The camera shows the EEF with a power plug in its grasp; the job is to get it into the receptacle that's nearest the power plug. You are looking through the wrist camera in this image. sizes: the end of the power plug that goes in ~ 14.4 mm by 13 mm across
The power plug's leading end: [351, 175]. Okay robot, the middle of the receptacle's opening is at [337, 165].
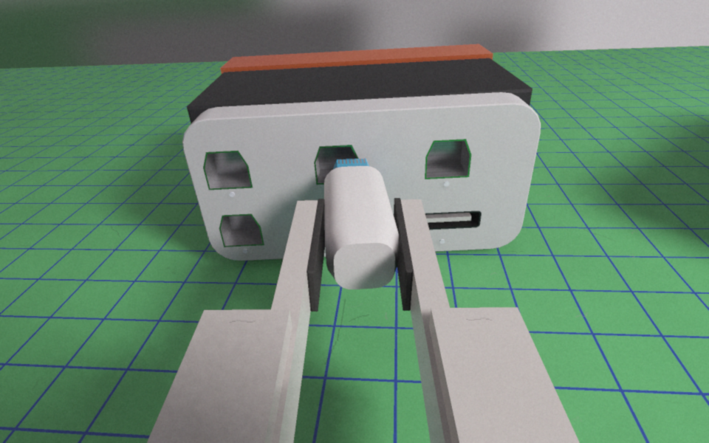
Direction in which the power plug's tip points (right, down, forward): [-0.07, -0.53, 0.84]
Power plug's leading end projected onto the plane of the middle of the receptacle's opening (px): [351, 172]
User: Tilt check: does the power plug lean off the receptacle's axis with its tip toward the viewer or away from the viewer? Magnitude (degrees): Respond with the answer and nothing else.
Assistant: 0°
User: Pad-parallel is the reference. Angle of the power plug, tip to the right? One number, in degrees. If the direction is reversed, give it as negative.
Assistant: -4
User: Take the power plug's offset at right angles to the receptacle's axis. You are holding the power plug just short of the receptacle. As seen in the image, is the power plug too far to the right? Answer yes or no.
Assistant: Yes
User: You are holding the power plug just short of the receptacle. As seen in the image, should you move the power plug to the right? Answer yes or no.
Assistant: No
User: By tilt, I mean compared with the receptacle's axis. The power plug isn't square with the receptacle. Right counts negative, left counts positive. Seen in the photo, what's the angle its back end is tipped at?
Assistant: -3°
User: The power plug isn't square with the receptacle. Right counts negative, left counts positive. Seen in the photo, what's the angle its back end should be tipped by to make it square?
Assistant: 3°
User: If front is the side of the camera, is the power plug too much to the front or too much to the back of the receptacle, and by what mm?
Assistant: Too much to the back, 2.7 mm.
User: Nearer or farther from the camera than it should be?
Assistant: farther
